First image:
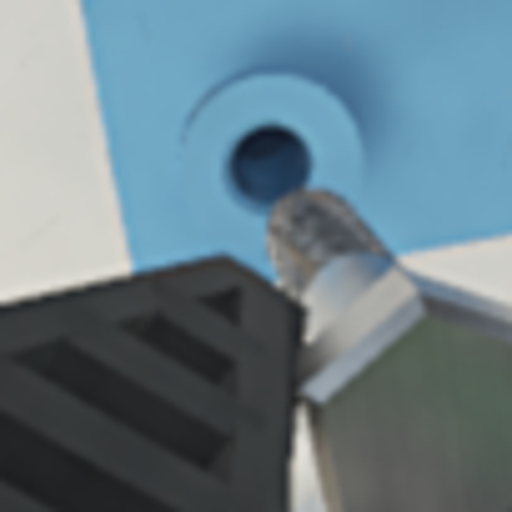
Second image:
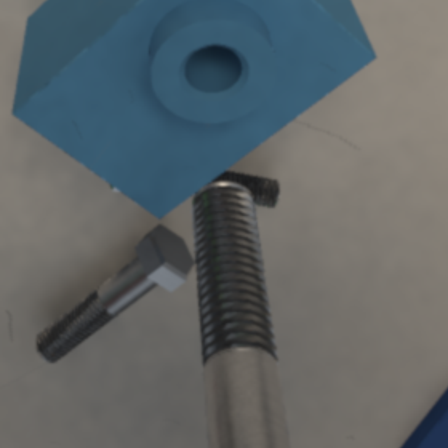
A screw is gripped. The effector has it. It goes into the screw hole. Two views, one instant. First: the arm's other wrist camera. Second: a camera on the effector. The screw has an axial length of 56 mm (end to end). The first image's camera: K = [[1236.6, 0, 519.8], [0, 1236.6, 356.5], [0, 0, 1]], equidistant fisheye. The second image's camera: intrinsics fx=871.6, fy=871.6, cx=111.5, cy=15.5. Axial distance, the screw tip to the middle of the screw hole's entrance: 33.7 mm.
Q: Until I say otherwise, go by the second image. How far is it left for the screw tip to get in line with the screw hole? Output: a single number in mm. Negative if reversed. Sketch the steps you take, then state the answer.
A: Leading end at (222, 202), screw hole at (213, 73)
Gap along the axis ≈ 33.7 mm
Pushed straight in, it lands at (203, 76)
Its miss has a component of 10.4 px left
Scale that way ≈ 5.33 px/mm
Offset = 10.4 / 5.33 = 2.0 mm
Answer: -2.0

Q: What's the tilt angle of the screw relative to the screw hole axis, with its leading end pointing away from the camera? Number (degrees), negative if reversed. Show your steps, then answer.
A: If it were straight, the screw would be seen about 44° from end-on
It's seen about 46° from end-on
Its rear end leans 46 - 44 = 2° farther from the camera, so its leading end points closer to the camera
Answer: -2

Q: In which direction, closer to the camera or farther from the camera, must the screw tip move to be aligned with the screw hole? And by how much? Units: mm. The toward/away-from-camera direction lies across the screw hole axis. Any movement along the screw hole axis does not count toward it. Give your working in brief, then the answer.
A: Leading end at (222, 202), screw hole at (213, 73)
Gap along the axis ≈ 33.7 mm
Pushed straight in, it lands at (203, 76)
Its miss has a component of 1.6 px farther from the camera
Scale that way ≈ 4.31 px/mm
Offset = 1.6 / 4.31 = 0.4 mm
Answer: 0.4 mm closer

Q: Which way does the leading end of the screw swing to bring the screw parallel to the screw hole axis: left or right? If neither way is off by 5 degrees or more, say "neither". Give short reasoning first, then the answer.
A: Leading end at (222, 202)
30 mm back along its center line: (241, 376)
If it were straight, that would be at (247, 369)
The difference has a component of 6.9 px left
At about 7.91 px/mm, that's 6.9 / 7.91 = 0.9 mm
Its rear end leans asin(0.9 / 30) = 2° that way, so its leading end points right
Answer: neither
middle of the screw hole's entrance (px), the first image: (271, 166)
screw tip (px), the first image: (311, 232)
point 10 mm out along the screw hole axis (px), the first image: (276, 182)
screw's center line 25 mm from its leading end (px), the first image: (352, 297)
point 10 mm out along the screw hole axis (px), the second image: (219, 105)
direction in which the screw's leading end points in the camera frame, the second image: [0.02, -0.56, 0.83]
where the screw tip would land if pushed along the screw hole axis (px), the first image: (286, 170)

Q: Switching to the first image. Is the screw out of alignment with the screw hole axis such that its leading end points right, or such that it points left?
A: left

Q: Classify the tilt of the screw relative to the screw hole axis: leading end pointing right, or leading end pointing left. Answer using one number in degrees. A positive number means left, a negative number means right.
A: +3
